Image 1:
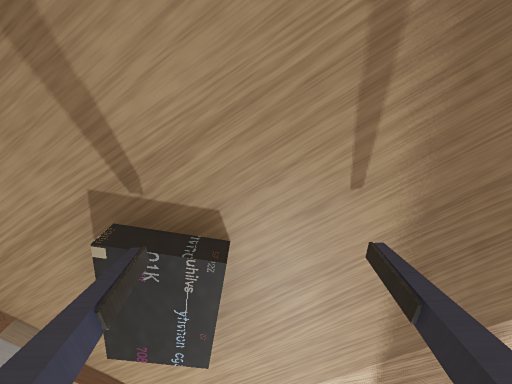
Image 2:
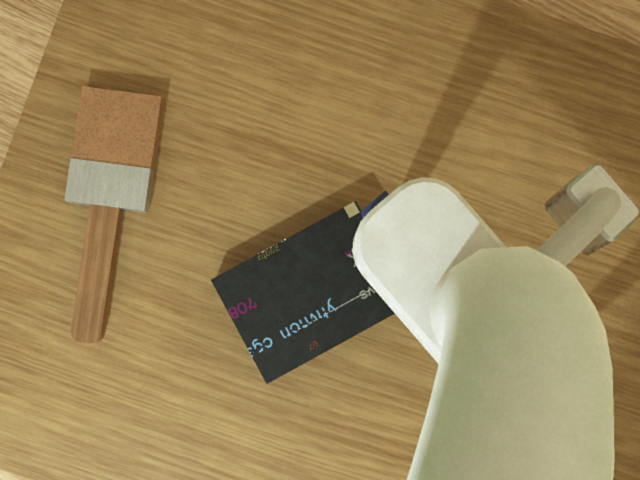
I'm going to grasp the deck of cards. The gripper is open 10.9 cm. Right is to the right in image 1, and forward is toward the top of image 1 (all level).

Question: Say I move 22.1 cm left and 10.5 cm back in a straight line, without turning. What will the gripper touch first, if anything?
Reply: Nothing
